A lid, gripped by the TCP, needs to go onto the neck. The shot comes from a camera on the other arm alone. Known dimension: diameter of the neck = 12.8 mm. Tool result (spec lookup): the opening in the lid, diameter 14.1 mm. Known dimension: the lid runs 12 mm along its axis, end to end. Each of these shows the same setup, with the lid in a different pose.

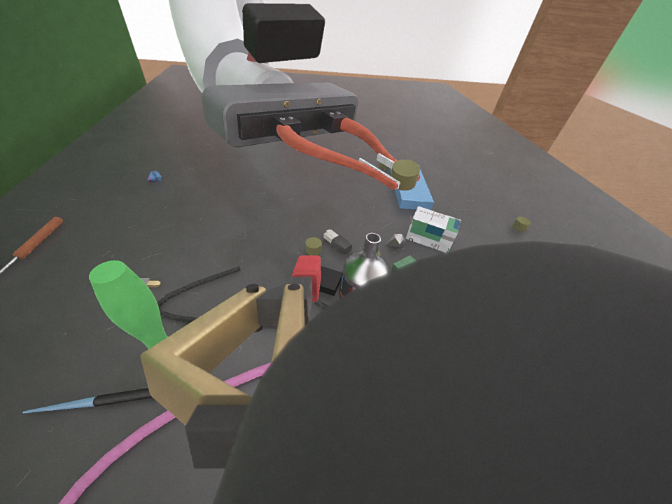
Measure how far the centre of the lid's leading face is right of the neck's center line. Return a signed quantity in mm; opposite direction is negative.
10.9
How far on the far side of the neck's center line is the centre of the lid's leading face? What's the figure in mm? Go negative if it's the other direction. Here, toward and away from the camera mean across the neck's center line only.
3.7

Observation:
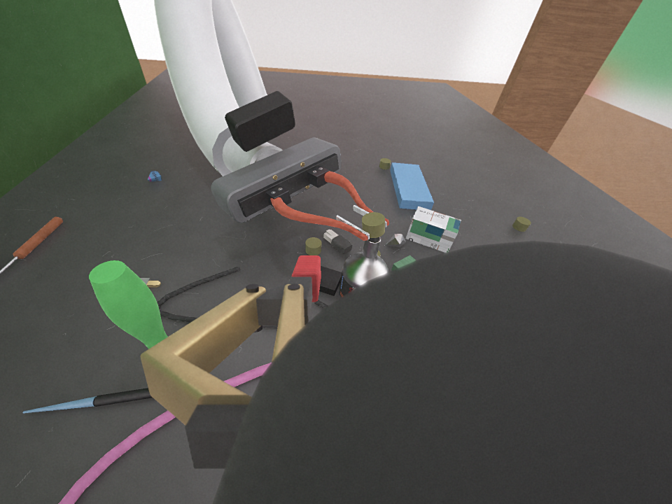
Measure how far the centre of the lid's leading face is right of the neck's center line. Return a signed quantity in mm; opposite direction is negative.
-0.9
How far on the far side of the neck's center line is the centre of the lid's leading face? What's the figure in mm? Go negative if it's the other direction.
1.3

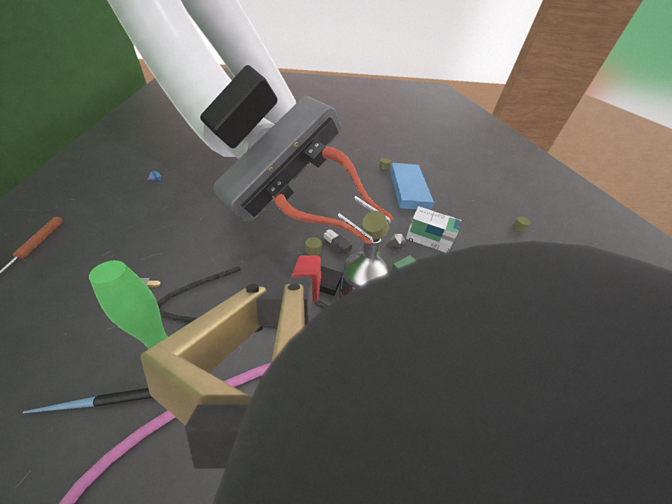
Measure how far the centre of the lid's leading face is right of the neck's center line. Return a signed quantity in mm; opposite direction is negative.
1.6
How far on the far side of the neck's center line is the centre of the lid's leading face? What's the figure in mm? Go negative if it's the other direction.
-3.7

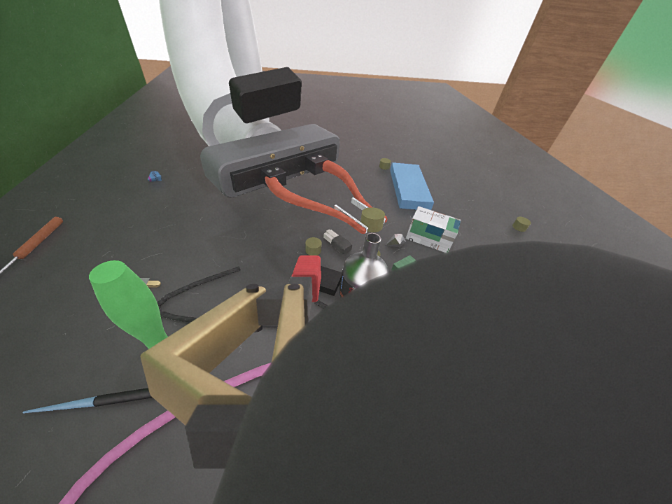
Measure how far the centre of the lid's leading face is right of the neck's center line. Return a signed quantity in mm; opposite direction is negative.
-3.6
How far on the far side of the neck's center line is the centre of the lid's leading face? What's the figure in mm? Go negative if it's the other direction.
2.4

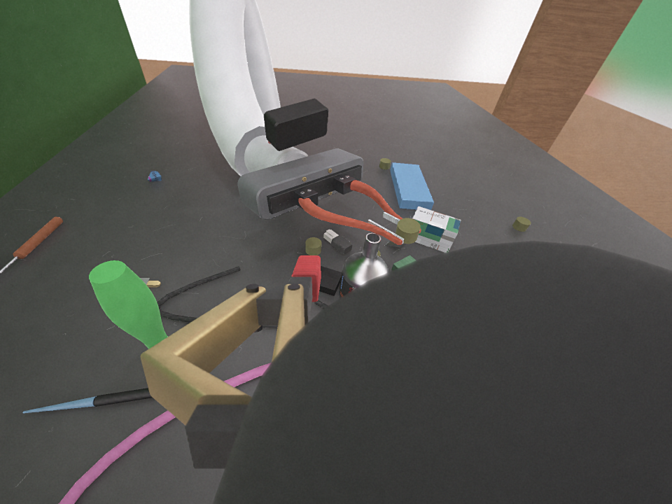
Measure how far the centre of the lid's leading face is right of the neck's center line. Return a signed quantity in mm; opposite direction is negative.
25.3
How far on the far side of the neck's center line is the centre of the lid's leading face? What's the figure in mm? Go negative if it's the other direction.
11.6

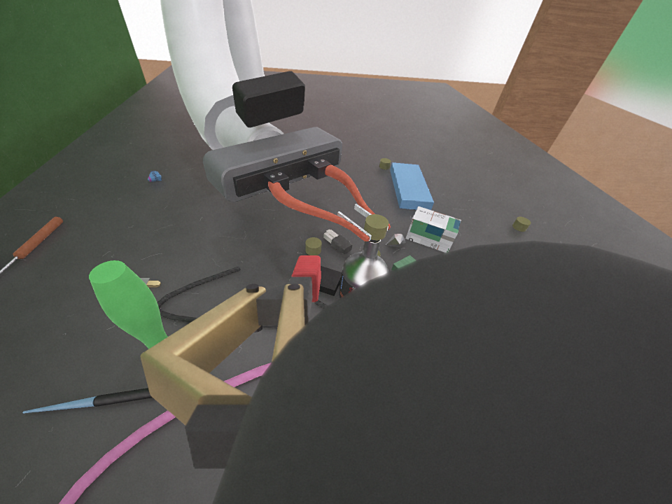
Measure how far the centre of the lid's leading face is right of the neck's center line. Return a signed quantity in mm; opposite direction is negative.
0.0
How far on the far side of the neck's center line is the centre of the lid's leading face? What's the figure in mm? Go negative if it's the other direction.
0.0

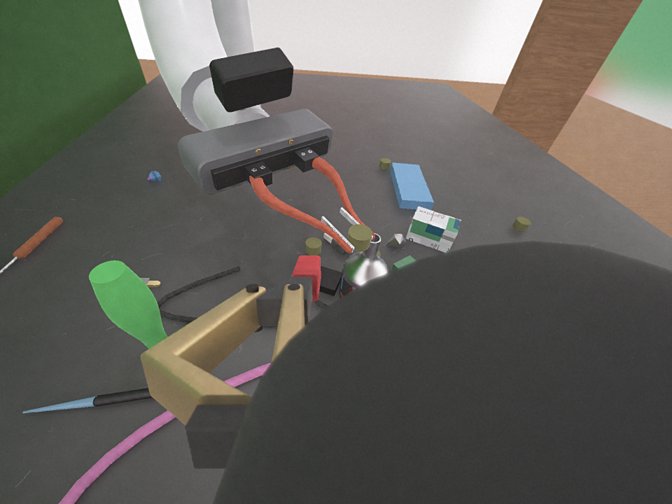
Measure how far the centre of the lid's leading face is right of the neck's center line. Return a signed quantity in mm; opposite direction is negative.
-10.8
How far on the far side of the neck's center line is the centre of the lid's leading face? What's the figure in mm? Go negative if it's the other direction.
-13.4

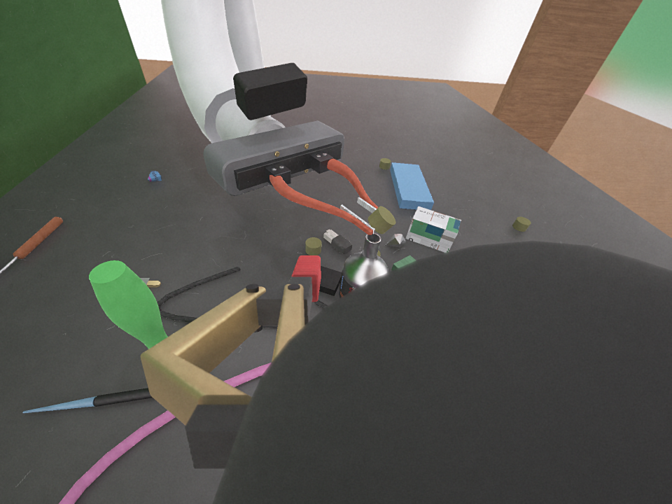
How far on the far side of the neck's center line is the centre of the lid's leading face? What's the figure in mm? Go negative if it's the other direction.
-0.1
